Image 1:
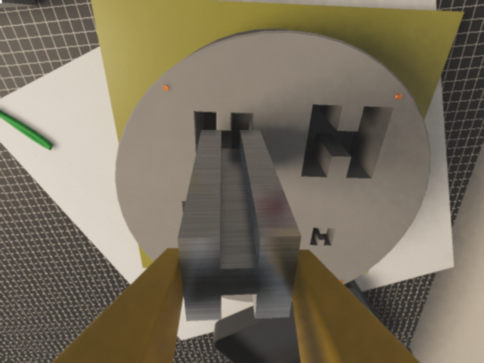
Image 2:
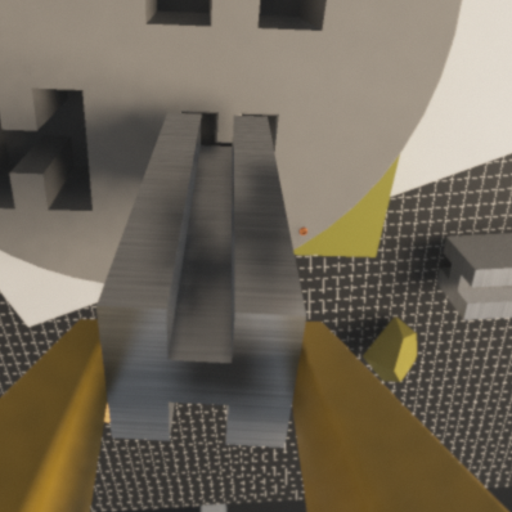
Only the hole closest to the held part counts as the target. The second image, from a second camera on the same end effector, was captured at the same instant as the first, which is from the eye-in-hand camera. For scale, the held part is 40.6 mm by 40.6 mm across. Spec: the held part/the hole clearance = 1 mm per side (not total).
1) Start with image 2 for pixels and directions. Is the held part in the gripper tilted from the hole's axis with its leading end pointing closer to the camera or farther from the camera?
Closer
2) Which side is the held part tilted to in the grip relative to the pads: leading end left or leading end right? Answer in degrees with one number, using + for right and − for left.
3
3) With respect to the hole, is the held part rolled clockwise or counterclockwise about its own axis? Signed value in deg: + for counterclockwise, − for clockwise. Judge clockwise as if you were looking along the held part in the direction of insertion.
1
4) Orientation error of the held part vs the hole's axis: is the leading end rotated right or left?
Right
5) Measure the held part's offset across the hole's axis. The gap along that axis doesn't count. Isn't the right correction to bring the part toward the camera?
No
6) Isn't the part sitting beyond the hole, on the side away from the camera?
No
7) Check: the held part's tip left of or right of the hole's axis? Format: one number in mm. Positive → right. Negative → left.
-4.8
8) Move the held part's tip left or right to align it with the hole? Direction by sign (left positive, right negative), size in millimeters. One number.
-4.8
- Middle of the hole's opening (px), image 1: (223, 140)
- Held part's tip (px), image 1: (230, 157)
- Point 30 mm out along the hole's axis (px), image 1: (221, 156)
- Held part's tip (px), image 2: (215, 160)
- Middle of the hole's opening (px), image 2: (226, 158)
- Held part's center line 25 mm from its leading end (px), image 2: (213, 187)
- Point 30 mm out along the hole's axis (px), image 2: (229, 186)
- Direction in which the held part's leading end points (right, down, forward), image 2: [0.05, -0.49, 0.87]
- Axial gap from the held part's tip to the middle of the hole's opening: 17.6 mm
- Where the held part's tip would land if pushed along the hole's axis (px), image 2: (214, 146)
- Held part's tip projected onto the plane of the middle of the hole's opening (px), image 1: (231, 147)
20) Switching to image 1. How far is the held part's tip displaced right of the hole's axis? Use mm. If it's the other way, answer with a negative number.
6.2
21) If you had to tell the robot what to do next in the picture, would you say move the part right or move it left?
I'd say move it left.
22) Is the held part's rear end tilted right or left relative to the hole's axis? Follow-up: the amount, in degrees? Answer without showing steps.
3 deg right
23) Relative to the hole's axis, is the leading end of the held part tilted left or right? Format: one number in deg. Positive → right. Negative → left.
-3
